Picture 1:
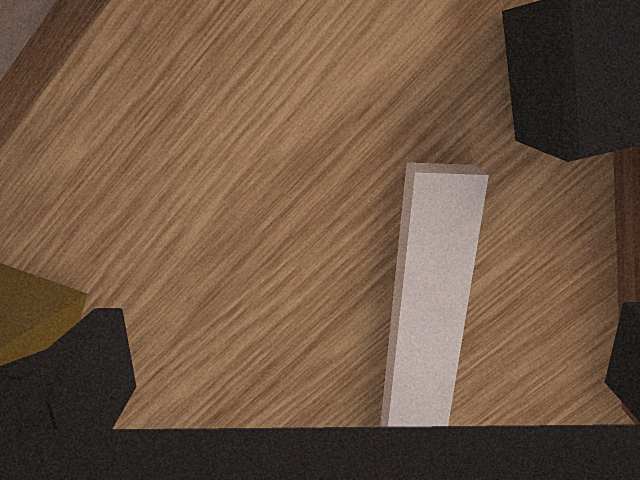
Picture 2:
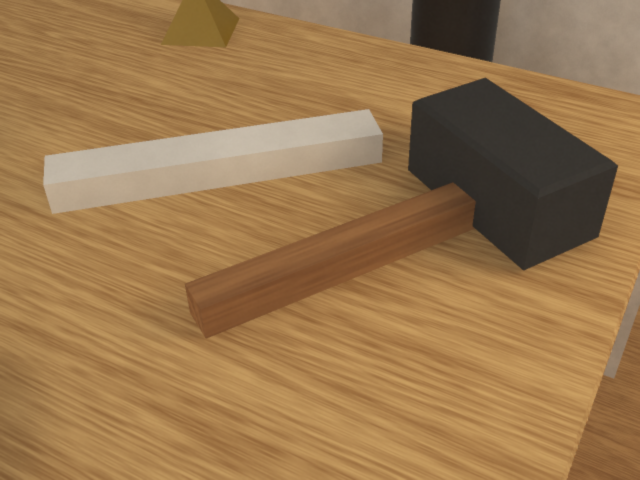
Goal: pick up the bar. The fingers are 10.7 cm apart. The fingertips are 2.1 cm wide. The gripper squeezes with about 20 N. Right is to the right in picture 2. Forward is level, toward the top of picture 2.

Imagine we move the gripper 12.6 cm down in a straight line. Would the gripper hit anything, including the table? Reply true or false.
true
